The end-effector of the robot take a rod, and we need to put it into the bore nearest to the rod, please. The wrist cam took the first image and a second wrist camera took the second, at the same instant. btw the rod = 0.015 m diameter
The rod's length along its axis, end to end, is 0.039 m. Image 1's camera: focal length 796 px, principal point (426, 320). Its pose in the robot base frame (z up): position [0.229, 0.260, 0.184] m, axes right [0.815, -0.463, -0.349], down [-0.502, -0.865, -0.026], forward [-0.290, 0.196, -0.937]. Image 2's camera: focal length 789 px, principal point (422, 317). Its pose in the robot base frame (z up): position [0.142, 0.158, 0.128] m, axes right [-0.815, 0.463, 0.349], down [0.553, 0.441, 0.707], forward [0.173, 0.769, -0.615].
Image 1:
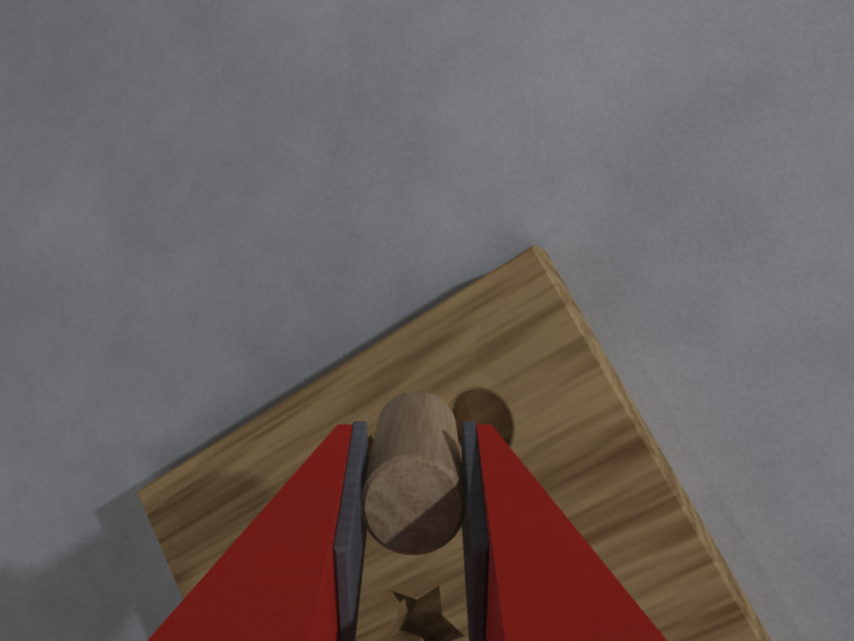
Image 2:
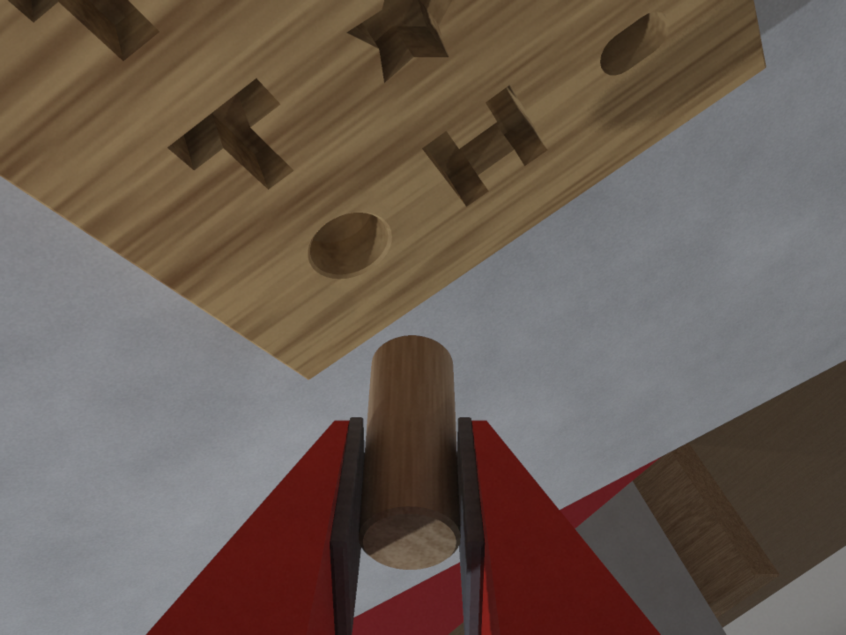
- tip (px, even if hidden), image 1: (416, 428)
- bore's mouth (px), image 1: (475, 426)
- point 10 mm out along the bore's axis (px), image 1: (462, 431)
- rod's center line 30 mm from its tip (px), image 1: (414, 485)
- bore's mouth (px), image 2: (350, 246)
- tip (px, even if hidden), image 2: (412, 363)
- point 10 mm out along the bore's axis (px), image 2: (365, 279)
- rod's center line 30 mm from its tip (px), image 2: (410, 494)
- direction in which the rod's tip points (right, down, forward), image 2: [0.00, -0.63, 0.78]
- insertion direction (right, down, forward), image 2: [-0.35, -0.71, 0.61]
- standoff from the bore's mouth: 30.9 mm
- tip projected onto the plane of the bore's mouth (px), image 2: (361, 253)
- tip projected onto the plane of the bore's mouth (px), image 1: (466, 414)
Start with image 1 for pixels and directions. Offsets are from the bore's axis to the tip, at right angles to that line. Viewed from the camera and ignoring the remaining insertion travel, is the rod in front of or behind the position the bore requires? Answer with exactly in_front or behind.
behind
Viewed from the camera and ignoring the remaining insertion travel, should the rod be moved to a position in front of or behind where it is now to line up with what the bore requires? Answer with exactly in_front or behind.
in_front
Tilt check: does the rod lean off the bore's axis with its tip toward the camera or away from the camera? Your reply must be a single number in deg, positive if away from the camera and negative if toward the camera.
+16
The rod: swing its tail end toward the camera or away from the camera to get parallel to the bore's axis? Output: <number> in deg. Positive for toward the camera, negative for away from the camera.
-16
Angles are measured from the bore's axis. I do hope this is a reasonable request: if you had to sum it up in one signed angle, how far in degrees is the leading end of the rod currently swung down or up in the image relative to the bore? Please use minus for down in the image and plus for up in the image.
+16°
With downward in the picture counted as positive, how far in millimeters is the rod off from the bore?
-3.2 mm
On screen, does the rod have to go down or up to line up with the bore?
Down
